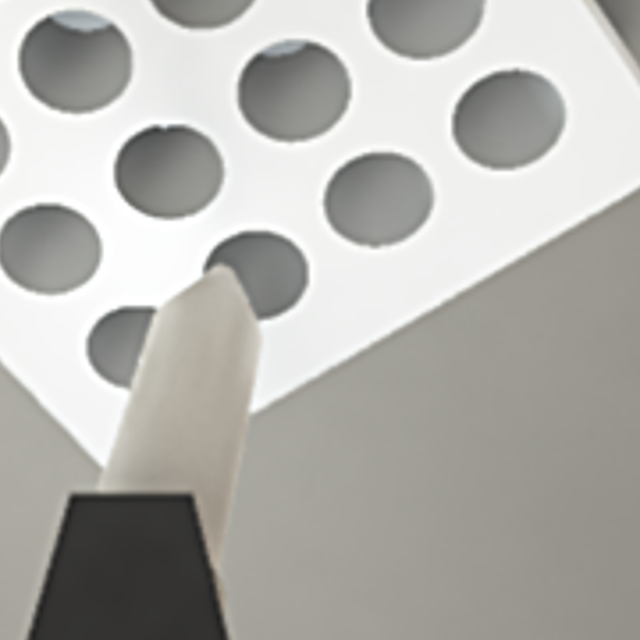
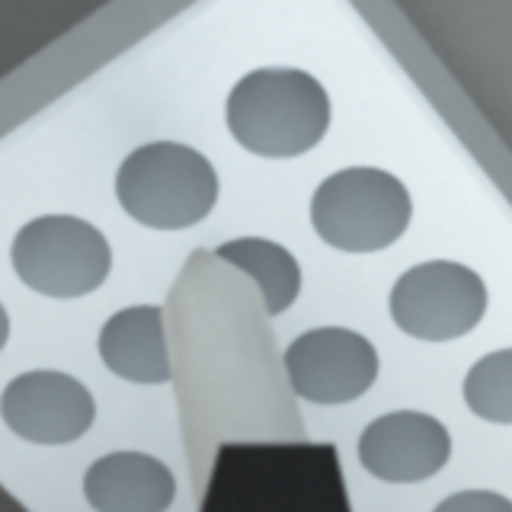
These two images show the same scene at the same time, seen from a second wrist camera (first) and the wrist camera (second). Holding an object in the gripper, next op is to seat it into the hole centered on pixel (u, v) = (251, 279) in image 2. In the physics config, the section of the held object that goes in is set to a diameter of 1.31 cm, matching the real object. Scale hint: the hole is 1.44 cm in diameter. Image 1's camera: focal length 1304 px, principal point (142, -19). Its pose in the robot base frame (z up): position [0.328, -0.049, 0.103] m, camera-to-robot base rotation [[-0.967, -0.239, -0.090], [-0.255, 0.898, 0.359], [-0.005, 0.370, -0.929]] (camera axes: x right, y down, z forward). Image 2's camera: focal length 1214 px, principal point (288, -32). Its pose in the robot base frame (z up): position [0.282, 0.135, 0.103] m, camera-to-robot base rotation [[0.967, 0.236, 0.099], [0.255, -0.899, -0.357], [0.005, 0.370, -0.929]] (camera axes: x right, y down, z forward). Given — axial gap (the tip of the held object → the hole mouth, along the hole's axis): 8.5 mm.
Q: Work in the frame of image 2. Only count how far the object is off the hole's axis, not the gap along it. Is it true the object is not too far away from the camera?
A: Yes
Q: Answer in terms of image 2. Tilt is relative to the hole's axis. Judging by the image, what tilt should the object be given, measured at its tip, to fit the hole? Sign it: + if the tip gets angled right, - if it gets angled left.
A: 12°
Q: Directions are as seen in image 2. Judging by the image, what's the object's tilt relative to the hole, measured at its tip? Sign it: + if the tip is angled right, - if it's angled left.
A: -12°
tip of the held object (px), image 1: (222, 276)
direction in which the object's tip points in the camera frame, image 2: [-0.21, -0.34, 0.92]
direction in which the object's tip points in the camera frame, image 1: [0.21, -0.38, 0.90]
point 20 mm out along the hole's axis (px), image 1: (170, 262)
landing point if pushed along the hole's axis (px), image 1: (218, 238)
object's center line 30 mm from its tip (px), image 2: (237, 408)
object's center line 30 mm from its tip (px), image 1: (178, 446)
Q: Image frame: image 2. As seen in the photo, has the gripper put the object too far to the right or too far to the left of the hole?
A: It has put it too far to the left.
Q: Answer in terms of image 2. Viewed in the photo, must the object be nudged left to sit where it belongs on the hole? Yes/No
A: No
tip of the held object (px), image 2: (199, 257)
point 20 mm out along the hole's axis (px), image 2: (247, 374)
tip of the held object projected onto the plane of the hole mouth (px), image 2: (203, 221)
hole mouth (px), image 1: (168, 173)
